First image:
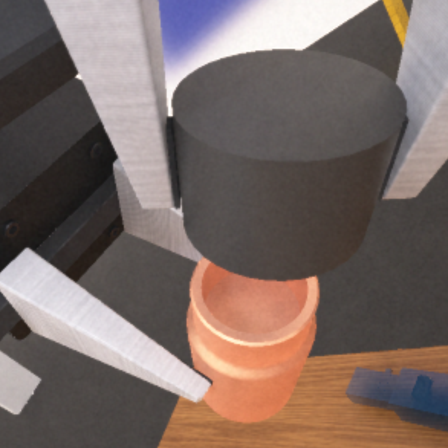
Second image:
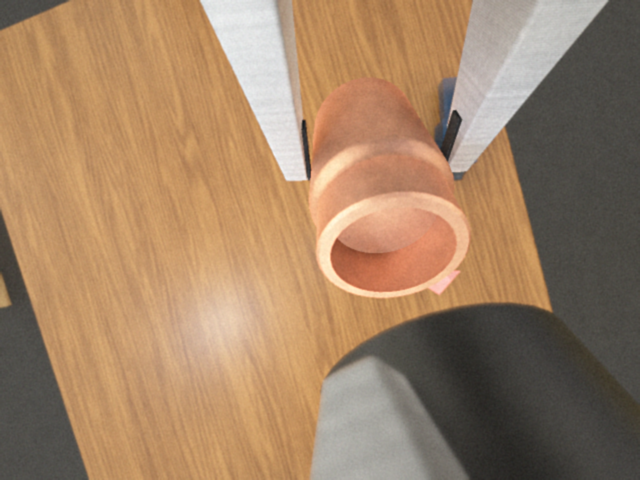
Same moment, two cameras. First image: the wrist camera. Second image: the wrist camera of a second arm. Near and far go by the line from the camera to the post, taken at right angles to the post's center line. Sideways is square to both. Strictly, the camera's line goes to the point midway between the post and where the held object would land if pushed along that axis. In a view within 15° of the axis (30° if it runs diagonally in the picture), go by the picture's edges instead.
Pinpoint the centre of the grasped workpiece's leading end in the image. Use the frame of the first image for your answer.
(272,214)

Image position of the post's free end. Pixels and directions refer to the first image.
(254,285)

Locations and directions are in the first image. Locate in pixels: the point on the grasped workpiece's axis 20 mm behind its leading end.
(283,109)

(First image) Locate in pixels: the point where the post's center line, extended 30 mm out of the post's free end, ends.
(263,191)

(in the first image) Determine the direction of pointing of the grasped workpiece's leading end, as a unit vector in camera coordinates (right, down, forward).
[0.04, 0.63, 0.77]

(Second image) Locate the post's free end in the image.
(391,256)

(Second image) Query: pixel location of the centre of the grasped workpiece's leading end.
(437,376)

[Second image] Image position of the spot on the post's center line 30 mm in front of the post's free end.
(434,444)

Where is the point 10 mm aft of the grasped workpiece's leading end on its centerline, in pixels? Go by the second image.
(476,465)

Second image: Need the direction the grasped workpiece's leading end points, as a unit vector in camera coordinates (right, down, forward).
[-0.12, -0.63, 0.77]

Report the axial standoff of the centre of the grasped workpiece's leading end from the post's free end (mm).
22.0 mm

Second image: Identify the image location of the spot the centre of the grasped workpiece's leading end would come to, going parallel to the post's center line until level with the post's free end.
(405,259)

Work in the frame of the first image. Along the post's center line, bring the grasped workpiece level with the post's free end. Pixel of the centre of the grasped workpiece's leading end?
(263,278)

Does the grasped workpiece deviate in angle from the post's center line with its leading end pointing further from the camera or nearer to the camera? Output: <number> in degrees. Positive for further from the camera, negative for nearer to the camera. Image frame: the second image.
+2

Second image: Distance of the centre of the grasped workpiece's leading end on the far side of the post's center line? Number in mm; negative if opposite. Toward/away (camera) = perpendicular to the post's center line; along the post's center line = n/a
+1.7

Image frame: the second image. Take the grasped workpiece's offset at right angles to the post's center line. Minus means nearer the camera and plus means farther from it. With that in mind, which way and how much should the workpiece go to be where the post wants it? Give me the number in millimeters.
-1.7 mm

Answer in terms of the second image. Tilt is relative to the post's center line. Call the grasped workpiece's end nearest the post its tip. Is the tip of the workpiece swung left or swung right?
It's swung left.

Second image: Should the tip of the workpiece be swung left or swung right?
It should be swung right.

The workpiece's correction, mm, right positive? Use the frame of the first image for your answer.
-2.0 mm

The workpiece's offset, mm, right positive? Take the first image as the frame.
2.0 mm
